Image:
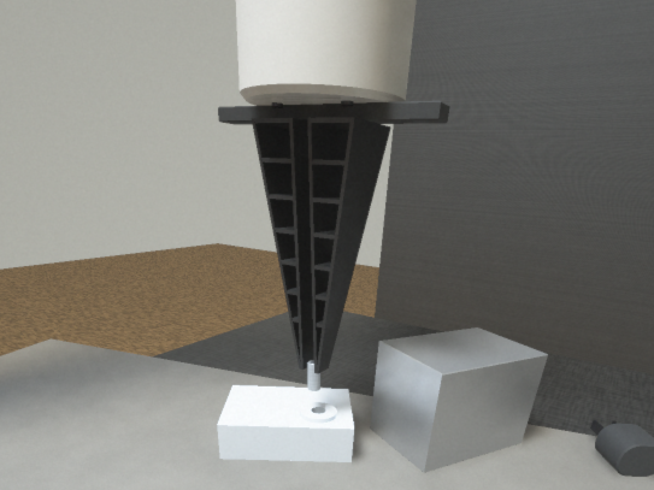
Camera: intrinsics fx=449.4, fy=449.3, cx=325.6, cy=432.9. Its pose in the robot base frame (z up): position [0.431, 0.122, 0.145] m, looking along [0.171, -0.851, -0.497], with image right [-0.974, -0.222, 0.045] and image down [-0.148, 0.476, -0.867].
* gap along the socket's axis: 14 mm
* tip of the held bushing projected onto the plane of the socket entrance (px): (313, 410)
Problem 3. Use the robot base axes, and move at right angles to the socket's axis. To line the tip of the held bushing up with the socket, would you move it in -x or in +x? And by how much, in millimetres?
-x, 3 mm
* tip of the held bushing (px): (313, 388)
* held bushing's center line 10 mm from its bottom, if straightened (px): (314, 372)
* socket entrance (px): (318, 410)
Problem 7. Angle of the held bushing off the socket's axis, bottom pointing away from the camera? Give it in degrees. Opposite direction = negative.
-2
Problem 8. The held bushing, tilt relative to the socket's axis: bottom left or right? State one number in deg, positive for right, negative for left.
1
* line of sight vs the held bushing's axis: 68°
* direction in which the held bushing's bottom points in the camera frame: [-0.02, 0.89, 0.46]
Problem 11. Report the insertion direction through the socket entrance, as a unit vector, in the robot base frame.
[0.00, 0.00, -1.00]
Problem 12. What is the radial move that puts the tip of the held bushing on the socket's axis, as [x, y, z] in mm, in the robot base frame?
[-3.1, -0.6, 0.0]
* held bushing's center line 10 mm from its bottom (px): (314, 372)
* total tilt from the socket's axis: 3°
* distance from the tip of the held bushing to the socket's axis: 3 mm
